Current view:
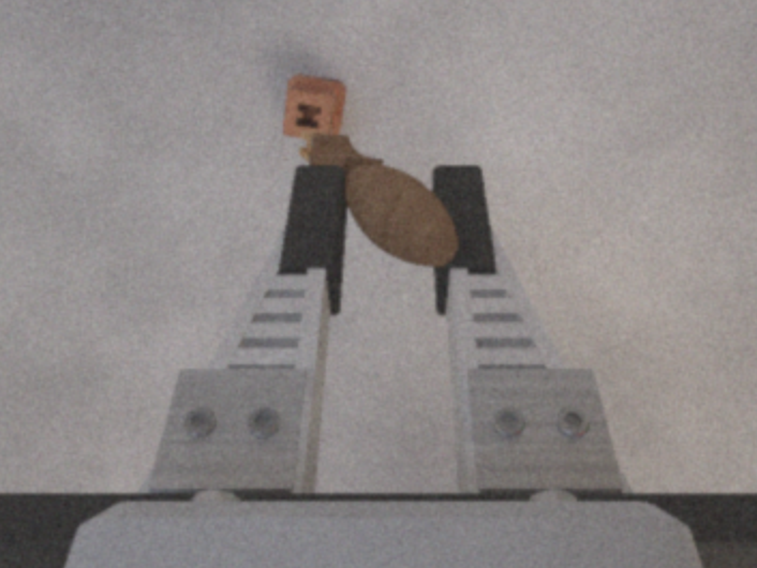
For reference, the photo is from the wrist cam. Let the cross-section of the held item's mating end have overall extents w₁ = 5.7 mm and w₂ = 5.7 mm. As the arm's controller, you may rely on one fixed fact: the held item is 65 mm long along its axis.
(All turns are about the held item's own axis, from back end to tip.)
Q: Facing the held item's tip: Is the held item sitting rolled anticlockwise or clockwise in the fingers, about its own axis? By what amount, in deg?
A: anticlockwise, 10°
